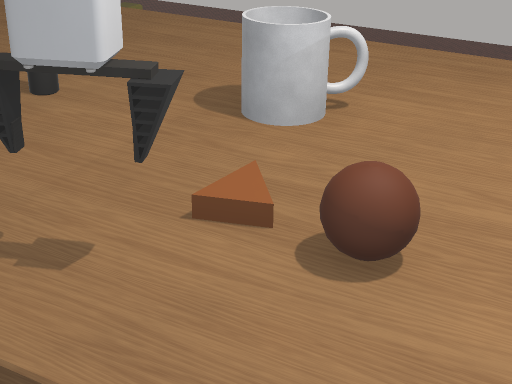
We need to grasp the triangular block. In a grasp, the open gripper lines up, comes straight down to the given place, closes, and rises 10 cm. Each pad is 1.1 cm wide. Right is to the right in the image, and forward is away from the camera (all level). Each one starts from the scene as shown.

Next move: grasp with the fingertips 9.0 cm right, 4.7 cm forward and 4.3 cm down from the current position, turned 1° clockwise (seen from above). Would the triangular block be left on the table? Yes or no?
No

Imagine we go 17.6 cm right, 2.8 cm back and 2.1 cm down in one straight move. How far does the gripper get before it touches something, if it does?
About 10.8 cm

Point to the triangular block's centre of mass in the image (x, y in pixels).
[240, 196]

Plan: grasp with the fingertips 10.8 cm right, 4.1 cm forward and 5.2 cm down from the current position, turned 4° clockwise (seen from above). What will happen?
A finger hits the triangular block on the way in.

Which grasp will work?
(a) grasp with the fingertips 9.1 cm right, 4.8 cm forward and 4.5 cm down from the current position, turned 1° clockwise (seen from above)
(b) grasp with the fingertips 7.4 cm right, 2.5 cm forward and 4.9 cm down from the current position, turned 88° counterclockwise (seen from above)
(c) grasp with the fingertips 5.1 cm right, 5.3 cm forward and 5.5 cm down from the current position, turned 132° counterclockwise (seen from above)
(a)

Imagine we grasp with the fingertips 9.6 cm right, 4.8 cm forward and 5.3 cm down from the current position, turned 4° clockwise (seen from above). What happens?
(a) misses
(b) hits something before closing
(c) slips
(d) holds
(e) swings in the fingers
d
